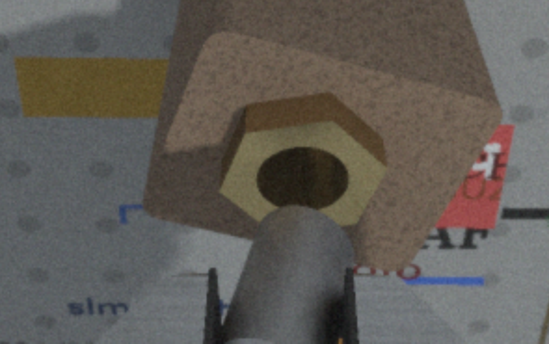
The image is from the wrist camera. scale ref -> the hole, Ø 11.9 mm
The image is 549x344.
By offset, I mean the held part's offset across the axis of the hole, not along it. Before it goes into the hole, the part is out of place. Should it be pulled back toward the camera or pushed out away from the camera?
Pushed out
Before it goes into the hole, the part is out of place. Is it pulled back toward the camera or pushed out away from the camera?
Pulled back
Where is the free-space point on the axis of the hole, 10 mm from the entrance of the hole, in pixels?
[305, 257]
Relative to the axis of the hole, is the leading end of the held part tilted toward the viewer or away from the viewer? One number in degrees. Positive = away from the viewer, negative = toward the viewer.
11
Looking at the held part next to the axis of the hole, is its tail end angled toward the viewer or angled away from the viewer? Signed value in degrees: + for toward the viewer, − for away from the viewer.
11
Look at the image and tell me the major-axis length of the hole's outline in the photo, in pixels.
93 px
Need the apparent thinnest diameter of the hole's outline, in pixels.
65 px
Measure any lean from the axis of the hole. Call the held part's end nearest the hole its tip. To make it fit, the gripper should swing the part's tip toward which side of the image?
Left
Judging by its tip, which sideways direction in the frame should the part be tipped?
Left
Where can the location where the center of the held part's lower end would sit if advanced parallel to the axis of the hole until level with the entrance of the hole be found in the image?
[302, 172]
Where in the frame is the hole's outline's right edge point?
[349, 179]
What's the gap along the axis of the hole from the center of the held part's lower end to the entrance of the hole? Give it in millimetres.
10.1 mm
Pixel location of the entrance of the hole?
[302, 180]
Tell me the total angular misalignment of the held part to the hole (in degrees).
18°
